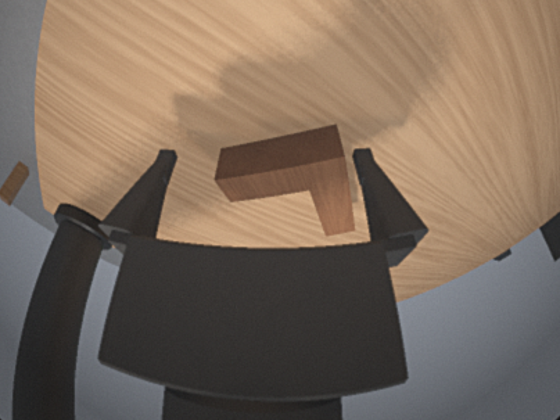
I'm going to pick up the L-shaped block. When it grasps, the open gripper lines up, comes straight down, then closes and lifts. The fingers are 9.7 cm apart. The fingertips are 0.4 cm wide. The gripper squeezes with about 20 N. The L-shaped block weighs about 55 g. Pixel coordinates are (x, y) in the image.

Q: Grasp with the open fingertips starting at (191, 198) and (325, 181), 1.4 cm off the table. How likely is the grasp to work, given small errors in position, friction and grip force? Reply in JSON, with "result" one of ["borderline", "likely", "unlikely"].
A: {"result": "unlikely"}
